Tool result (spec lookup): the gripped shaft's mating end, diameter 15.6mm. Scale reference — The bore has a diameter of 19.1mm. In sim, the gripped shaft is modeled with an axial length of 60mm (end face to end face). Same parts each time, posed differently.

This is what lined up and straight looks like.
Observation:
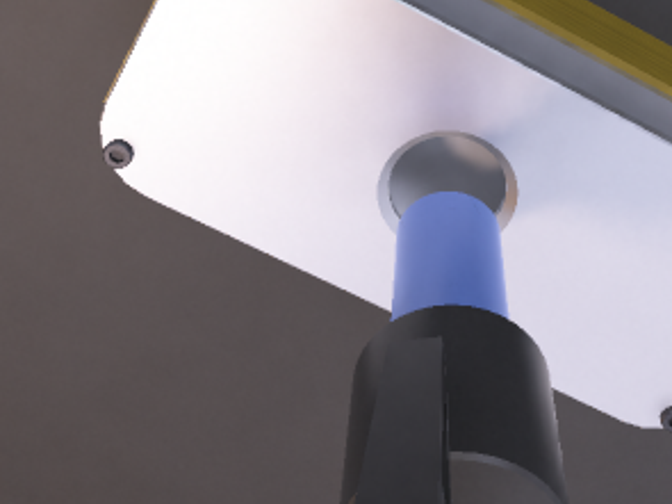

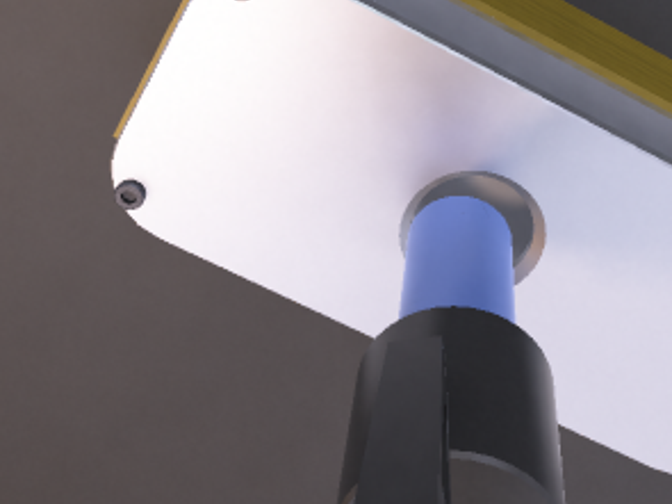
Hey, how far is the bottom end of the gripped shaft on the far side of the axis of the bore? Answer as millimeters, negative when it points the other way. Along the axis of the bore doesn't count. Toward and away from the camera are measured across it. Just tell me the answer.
-2

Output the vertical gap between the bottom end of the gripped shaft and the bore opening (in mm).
2 mm

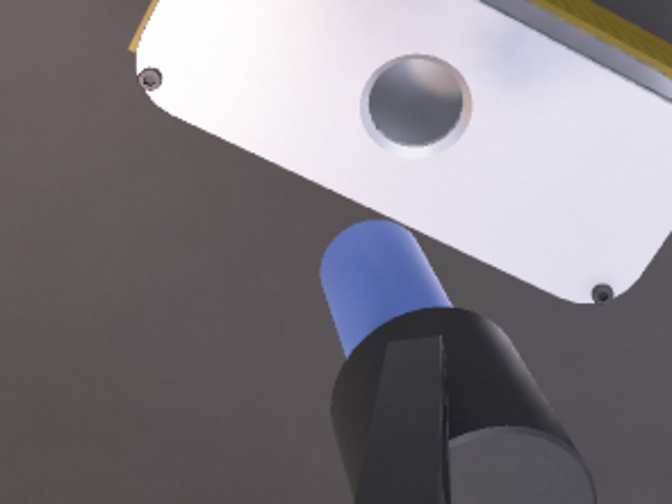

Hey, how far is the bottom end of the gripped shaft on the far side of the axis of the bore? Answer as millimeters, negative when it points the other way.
1

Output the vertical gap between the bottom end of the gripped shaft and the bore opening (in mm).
56 mm

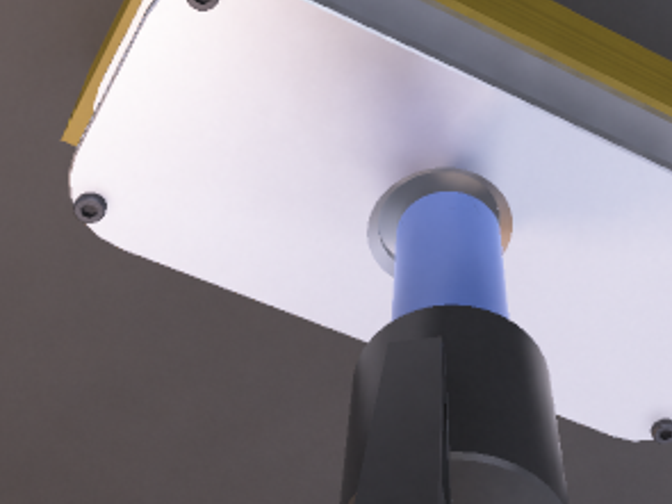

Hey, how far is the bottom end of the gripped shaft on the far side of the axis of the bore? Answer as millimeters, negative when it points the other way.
-2

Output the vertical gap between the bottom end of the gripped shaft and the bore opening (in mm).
3 mm

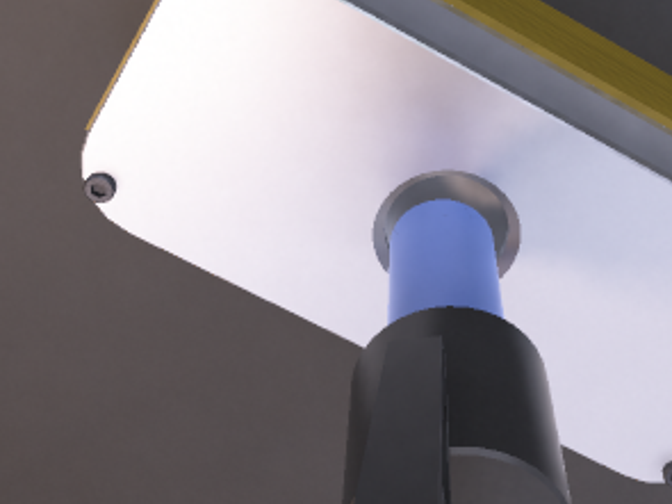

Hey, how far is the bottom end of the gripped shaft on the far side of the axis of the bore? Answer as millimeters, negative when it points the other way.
0

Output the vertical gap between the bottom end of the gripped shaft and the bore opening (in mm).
1 mm

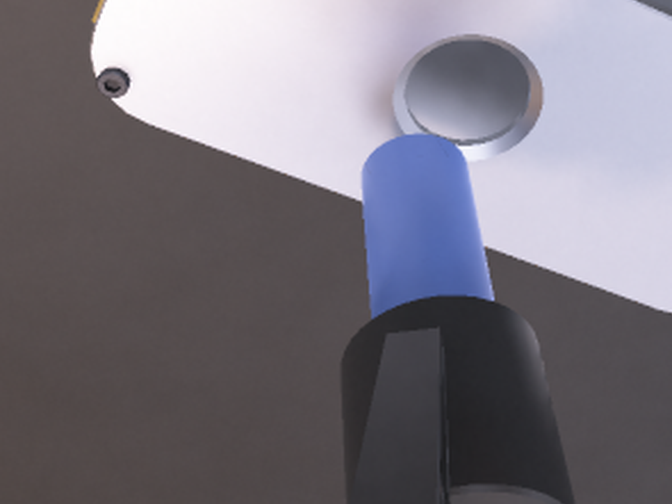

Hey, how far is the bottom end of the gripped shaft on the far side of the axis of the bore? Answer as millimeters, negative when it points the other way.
6

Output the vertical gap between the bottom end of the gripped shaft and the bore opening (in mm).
8 mm

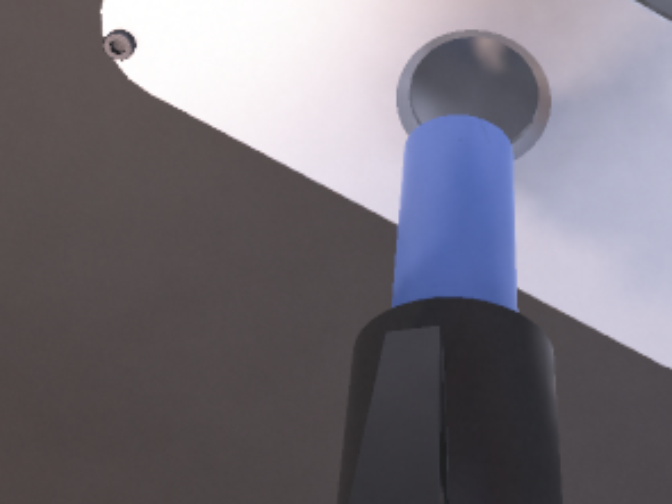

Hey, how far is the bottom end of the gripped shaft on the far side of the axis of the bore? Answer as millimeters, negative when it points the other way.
5

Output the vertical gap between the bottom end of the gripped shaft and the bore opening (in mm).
4 mm

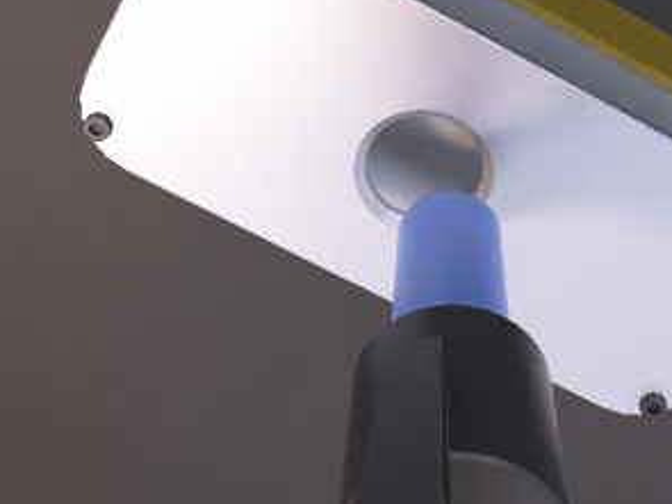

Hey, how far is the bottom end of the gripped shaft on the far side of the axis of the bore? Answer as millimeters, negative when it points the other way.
3

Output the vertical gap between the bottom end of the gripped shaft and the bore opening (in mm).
12 mm
